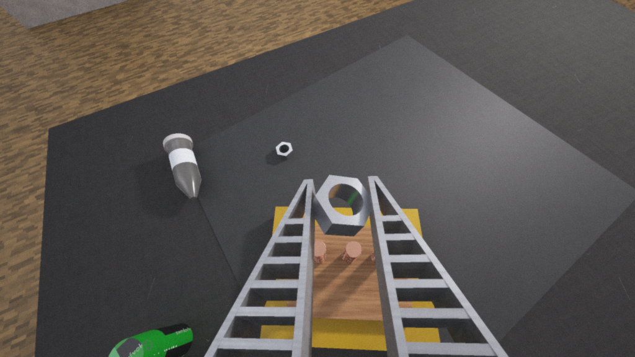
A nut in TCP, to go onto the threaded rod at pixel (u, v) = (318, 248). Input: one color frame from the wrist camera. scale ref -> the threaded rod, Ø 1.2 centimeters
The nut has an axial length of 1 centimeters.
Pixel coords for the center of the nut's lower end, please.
x=337, y=211

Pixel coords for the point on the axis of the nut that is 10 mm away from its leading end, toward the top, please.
x=345, y=199

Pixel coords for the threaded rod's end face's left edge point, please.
x=310, y=248

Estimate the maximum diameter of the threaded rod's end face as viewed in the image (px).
16 px

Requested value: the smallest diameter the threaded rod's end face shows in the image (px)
16 px

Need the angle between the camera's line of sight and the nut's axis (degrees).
32°

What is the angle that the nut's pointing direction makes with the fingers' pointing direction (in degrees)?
86°

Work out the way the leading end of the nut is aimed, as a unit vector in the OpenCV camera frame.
[-0.24, 0.56, 0.79]

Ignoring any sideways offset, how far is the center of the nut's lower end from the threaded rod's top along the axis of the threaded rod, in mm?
Can't tell exactly when looking along the axis: probably 82 to 100 mm. A look from the side would settle it.

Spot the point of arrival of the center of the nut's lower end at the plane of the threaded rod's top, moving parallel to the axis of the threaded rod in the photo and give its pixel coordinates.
x=332, y=247

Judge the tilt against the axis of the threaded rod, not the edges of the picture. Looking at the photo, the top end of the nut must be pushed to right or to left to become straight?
left

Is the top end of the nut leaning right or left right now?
Right

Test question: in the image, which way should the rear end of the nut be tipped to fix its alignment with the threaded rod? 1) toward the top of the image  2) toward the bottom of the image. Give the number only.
2

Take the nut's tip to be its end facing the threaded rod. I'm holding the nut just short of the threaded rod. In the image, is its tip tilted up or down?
Down
